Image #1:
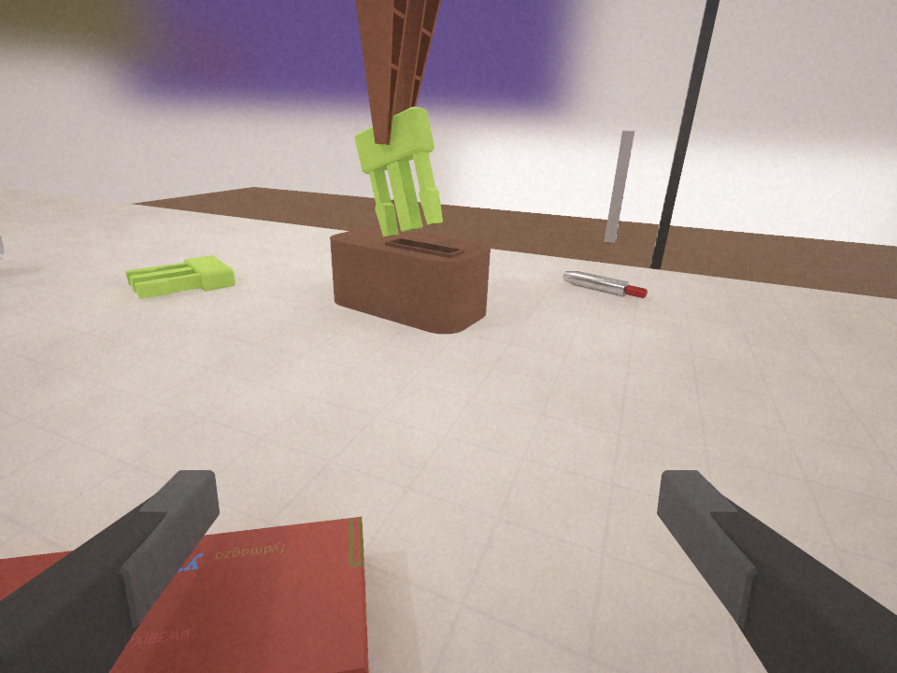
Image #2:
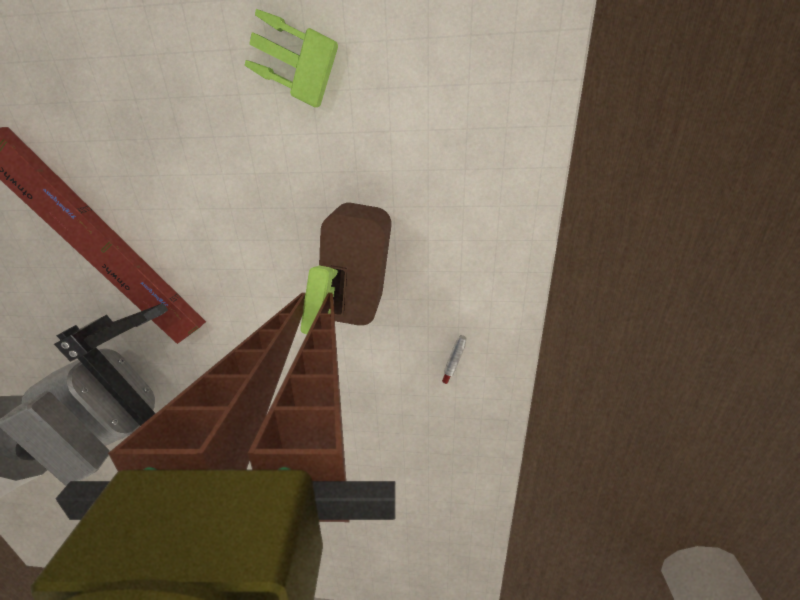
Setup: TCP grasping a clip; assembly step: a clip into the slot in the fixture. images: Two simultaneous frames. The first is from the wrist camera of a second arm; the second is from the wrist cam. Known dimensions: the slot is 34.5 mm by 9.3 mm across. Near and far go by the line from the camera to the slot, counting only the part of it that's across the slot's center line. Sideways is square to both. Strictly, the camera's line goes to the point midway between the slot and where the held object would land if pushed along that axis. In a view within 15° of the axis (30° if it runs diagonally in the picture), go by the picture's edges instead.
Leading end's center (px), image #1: [412, 229]
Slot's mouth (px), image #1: [423, 245]
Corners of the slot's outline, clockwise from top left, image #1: [387, 241], [400, 238], [461, 249], [450, 253]
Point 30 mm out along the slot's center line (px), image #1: [424, 176]
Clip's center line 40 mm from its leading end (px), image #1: [392, 138]
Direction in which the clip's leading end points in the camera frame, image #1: [0.21, 0.97, 0.14]
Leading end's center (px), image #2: [328, 291]
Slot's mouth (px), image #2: [336, 292]
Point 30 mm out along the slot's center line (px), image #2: [323, 313]
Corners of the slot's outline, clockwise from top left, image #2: [331, 268], [345, 270], [341, 315], [328, 312]
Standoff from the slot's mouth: 7.3 mm
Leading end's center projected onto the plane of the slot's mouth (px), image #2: [331, 286]
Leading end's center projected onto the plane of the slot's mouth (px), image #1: [412, 245]
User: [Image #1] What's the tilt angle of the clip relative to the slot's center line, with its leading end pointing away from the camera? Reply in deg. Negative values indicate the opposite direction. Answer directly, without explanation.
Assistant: -16
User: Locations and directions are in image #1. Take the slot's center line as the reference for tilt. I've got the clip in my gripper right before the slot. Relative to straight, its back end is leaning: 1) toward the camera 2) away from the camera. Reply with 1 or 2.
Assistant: 2
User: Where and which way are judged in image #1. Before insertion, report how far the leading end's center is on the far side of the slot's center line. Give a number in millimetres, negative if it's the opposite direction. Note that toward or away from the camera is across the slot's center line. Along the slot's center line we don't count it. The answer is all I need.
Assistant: -1.0
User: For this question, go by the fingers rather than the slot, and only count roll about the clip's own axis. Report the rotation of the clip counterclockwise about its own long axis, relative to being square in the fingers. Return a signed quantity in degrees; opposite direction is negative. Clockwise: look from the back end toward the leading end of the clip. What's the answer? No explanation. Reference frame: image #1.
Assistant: -10
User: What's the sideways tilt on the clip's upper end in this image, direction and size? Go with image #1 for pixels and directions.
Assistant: Left, 13°
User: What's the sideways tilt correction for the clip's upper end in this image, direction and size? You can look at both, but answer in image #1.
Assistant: Right, 13°
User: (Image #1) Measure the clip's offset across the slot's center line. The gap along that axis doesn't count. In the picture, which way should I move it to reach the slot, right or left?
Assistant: right
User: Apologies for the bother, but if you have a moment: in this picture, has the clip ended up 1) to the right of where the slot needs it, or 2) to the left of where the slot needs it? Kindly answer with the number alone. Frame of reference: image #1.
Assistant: 2
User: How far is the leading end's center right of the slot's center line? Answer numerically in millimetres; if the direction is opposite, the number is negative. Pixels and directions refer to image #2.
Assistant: -5.1
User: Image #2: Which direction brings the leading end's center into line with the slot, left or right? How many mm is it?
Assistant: Right, 5.1 mm
